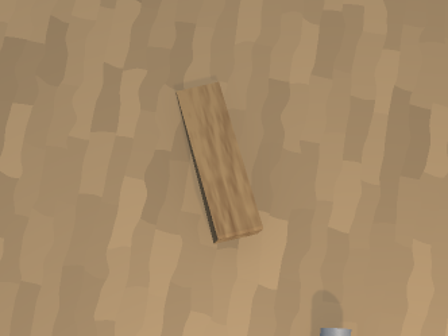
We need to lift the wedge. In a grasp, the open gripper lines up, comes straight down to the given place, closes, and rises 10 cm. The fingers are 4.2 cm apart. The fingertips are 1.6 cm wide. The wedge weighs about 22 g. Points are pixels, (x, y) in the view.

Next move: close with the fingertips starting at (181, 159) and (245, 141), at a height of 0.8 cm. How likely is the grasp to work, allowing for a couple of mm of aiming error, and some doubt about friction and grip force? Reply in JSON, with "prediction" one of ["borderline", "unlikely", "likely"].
{"prediction": "likely"}
